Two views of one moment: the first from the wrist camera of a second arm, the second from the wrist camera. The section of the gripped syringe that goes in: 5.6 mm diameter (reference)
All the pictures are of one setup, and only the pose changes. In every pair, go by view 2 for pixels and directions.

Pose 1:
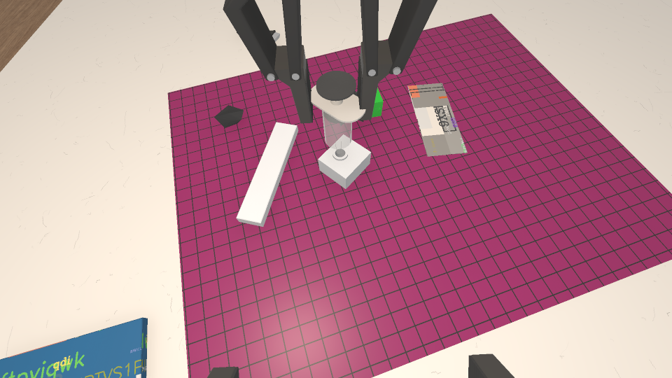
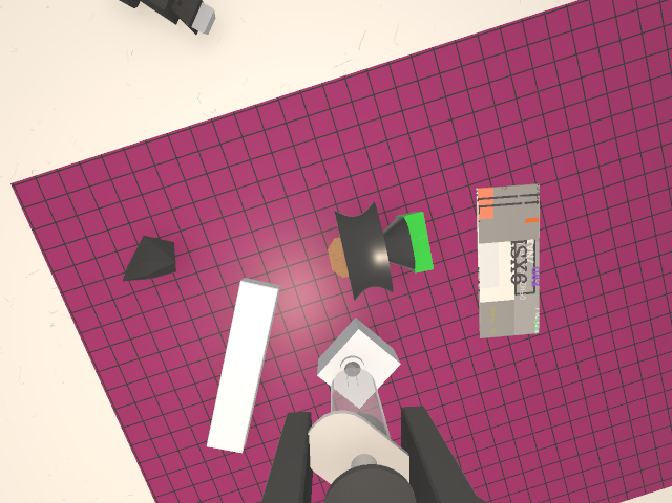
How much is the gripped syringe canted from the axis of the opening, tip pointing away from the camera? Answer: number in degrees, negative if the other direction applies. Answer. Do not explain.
0

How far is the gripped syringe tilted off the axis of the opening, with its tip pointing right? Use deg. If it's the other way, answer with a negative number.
0

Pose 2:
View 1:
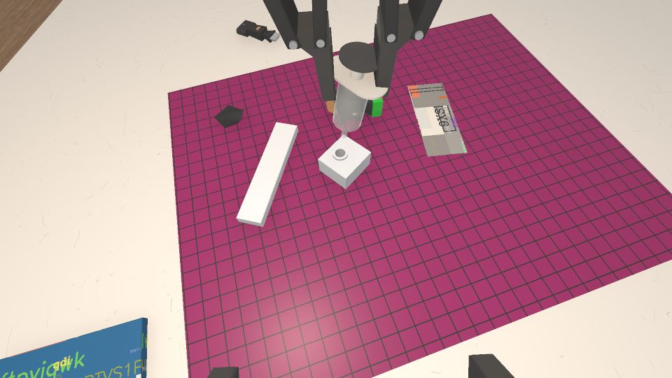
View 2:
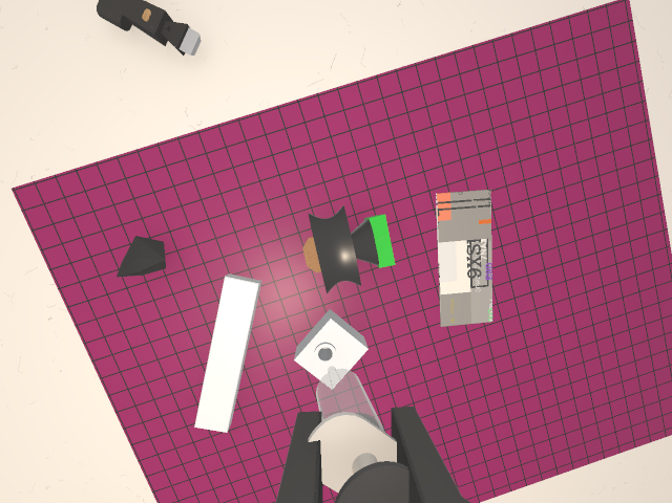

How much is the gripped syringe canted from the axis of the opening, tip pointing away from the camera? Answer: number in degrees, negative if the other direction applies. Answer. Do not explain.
0

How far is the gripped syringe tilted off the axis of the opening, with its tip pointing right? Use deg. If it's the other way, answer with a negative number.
-8

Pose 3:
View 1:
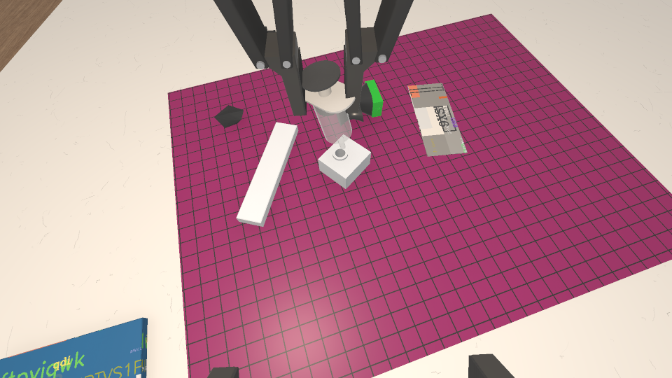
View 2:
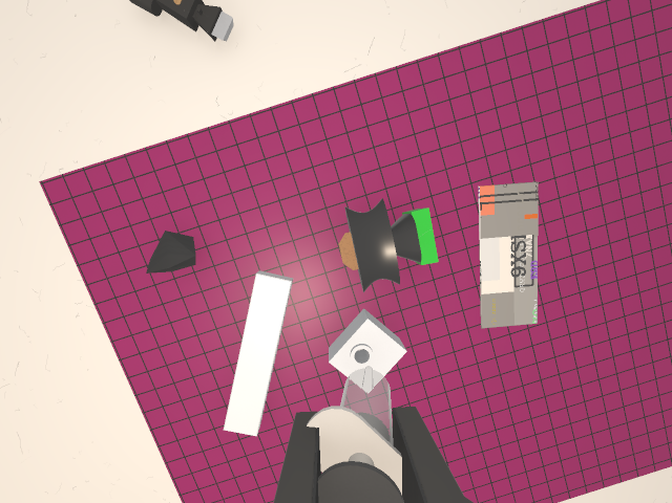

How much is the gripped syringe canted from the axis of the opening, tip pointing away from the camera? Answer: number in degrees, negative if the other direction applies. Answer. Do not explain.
4

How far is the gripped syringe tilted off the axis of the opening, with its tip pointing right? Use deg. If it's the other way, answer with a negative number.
10

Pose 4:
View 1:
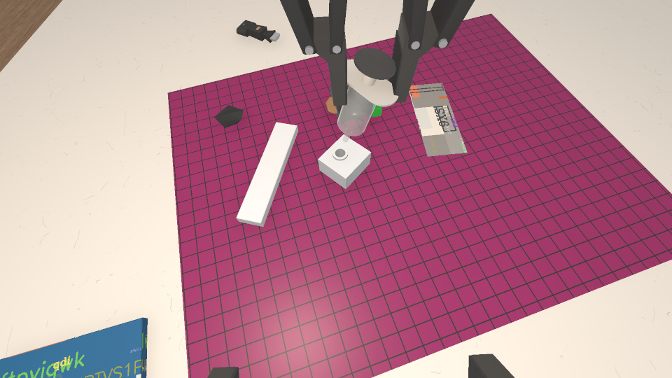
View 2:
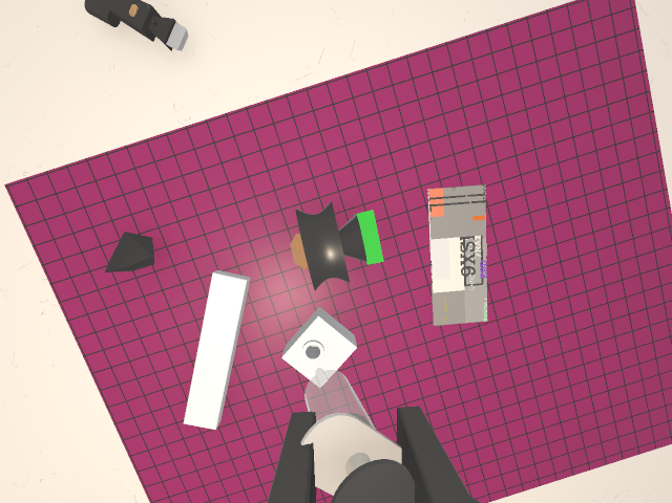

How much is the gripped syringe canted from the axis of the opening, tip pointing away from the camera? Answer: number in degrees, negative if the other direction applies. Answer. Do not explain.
2

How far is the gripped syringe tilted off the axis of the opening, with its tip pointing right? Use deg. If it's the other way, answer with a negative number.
-14

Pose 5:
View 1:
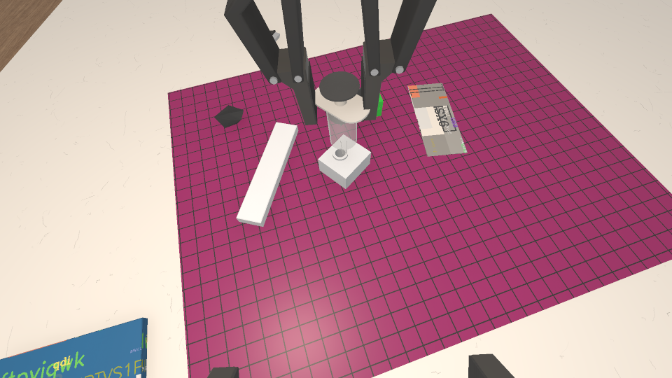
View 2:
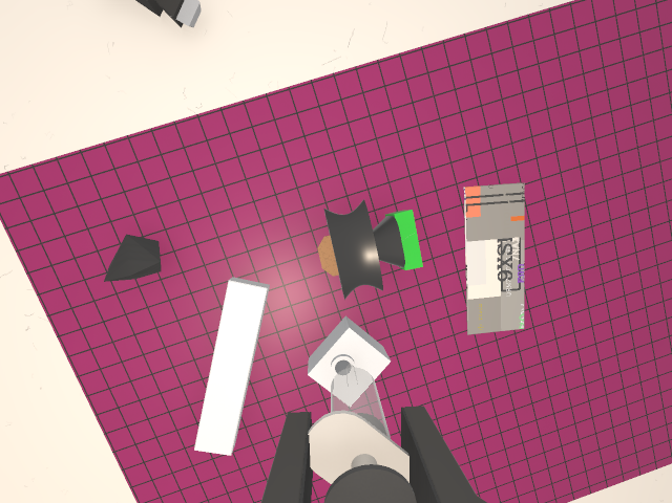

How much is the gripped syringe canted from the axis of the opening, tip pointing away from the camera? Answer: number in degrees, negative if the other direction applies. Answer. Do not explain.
0

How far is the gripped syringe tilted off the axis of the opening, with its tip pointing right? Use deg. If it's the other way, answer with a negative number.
2

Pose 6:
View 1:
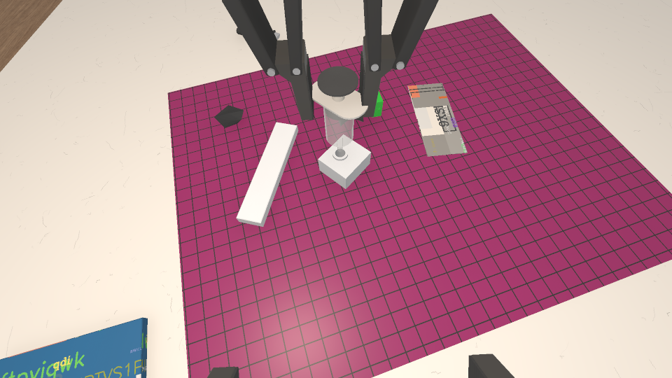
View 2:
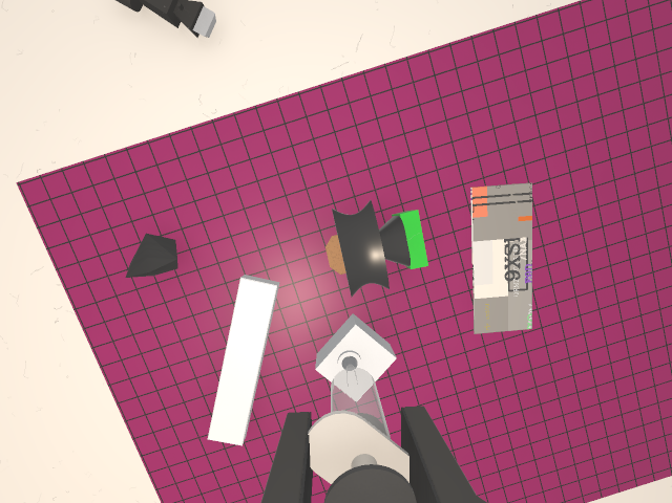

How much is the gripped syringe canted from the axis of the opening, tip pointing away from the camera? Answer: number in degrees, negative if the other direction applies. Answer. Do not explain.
0

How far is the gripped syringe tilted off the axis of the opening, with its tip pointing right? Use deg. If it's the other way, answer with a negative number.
0
